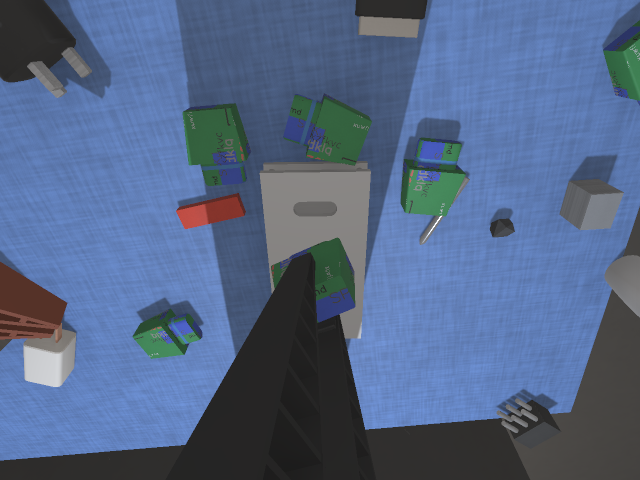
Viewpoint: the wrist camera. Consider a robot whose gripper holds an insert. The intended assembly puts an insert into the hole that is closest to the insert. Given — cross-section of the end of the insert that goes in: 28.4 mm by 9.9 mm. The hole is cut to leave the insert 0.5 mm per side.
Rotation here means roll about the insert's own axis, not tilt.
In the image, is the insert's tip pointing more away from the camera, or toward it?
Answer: Away
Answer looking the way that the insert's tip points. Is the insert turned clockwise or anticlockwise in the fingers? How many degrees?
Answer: 0°
